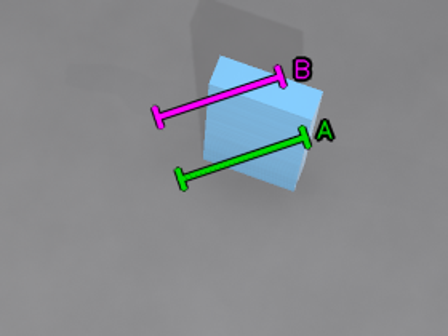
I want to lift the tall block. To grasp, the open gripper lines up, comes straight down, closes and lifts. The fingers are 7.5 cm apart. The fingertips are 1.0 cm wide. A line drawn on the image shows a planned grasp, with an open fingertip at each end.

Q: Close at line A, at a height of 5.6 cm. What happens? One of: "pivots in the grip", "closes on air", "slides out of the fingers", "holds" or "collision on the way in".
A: collision on the way in
